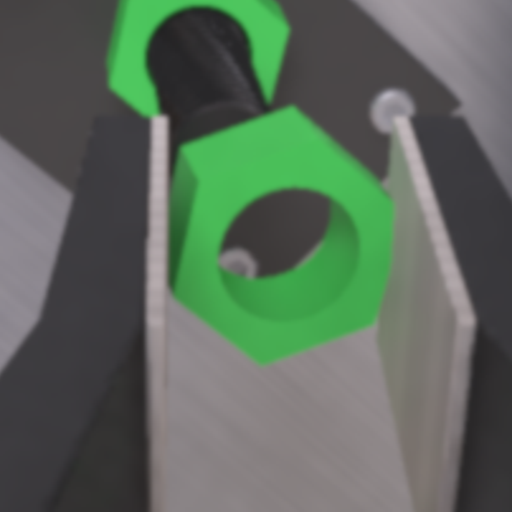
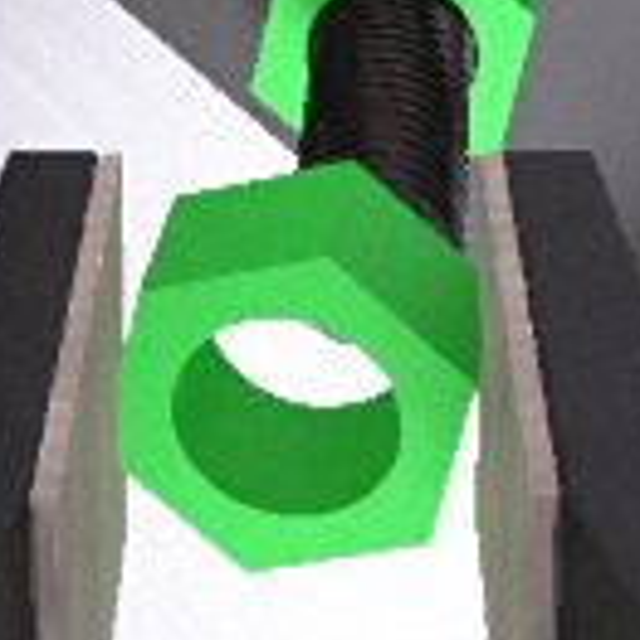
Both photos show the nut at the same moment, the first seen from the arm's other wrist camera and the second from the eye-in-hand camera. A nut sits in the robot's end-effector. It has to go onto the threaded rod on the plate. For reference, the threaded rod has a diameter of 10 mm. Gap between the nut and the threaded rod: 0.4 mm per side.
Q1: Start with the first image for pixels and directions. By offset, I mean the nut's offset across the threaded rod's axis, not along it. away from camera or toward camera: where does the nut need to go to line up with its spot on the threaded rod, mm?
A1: toward camera, 2.6 mm

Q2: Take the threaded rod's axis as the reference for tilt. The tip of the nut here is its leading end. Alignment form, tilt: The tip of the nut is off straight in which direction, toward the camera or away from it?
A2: The tip is off straight by 2.4° away from the camera.

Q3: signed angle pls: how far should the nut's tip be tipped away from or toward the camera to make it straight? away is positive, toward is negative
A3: -2.4°

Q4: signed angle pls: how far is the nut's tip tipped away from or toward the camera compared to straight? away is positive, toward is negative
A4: +2.4°

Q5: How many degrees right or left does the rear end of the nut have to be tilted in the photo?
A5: 6.0° left.

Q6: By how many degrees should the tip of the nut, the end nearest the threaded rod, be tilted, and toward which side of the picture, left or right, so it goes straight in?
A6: 6.0° to the right

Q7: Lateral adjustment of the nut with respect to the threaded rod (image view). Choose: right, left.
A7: Left

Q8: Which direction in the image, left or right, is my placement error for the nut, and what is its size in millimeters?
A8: Right, 1.9 mm
